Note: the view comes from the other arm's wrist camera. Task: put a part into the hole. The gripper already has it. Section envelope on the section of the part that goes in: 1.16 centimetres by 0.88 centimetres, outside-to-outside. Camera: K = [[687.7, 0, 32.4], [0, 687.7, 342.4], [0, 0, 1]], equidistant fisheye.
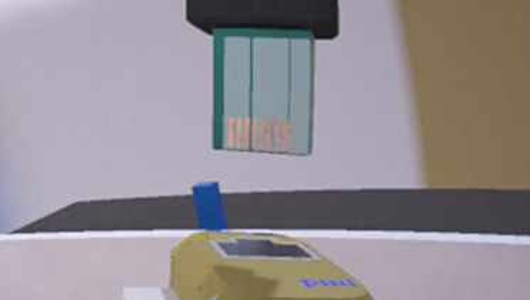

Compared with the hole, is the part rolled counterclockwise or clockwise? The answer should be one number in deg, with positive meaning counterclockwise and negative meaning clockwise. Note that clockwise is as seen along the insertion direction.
-27
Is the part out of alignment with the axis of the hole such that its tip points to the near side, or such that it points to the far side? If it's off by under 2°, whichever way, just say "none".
Near side
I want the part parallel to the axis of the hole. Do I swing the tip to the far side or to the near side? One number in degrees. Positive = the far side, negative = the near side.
4
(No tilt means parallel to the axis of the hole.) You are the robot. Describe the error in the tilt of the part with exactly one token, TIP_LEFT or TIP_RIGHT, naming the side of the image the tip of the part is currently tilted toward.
TIP_RIGHT
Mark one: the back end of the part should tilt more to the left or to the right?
right
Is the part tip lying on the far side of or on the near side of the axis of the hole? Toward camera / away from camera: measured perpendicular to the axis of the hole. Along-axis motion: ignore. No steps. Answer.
Near side
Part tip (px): x=263, y=152
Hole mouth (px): x=264, y=250
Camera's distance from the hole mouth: 9.3 cm
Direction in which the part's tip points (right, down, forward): [0.01, 0.95, 0.31]
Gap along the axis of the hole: 13.4 mm
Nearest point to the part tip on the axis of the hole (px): x=272, y=149
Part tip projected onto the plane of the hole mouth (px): x=255, y=257
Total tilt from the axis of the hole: 5°
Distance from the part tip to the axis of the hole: 4.3 mm
